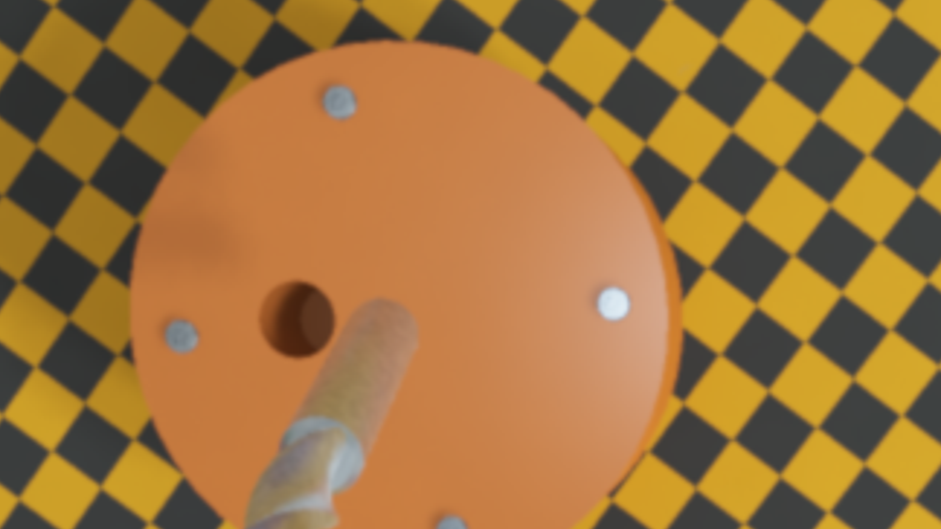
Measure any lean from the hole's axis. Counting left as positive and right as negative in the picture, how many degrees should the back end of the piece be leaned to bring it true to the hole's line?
2°

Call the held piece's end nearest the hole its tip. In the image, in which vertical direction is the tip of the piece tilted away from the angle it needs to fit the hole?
Up

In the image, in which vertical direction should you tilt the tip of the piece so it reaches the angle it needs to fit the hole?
Down

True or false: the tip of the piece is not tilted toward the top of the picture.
False

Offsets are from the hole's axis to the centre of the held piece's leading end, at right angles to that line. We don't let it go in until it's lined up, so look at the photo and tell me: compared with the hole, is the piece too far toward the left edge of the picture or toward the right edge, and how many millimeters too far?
Toward the right edge, 19.3 mm

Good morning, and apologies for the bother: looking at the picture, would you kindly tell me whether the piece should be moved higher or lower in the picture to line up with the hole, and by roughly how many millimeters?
Higher, by 1.4 mm

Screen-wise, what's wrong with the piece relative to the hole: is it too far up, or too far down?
It's too far down on the screen.
